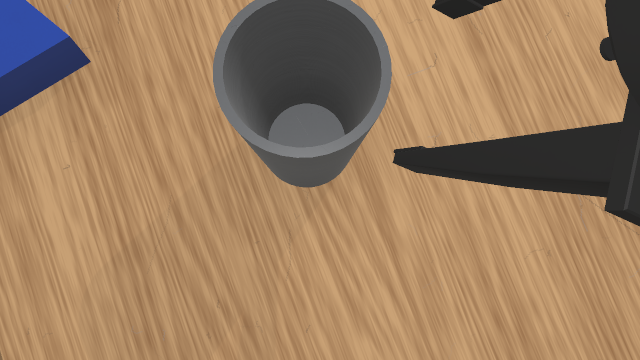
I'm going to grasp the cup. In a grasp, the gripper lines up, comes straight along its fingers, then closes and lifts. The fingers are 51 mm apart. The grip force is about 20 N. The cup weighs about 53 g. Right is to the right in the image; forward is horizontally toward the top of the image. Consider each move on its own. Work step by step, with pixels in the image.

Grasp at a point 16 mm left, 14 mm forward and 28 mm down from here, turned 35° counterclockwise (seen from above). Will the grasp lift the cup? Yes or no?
Open fingertips: (347, 8) and (393, 132)
Their height above the table: 75 mm
Way in: clear.
The fingers overlap it by 14 mm from their tips.
They meet a corner or a slope.
That's too steep for friction to hold.
Answer: No

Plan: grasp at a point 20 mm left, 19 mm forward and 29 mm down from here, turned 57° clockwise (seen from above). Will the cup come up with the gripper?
Open fingertips: (295, 77) and (424, 37)
Their height above the table: 75 mm
Way in: clear.
The fingers overlap it by 32 mm from their tips.
Width at the pads: 6 mm
Once gripped, the pads press on it about 15° from head-on.
Weight: about 53 g
Center of mass: (305, 112)
The pads can hold that.
Answer: Yes.

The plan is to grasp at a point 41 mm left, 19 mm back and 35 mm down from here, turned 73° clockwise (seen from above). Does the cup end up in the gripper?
Open fingertips: (236, 163) and (372, 159)
Their height above the table: 68 mm
Way in: clear.
The fingers overlap it by 17 mm from their tips.
They only catch its edge, so the first finger pushes it aside.
Answer: No

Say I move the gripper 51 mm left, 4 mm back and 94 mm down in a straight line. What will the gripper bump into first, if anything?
Path of the gripper's tip: (424, 82) to (284, 157)
Height above the table: 103 mm to 9 mm
After 55 mm, a finger hits the cup at (349, 62).
Answer: The cup

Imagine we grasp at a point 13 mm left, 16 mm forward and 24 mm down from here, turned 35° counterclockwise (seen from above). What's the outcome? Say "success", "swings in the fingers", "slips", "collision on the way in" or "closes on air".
Open fingertips: (356, 1) and (403, 126)
Their height above the table: 79 mm
Way in: clear.
The fingers overlap it by 7 mm from their tips.
They meet a corner or a slope.
That's too steep for friction to hold.
Answer: slips
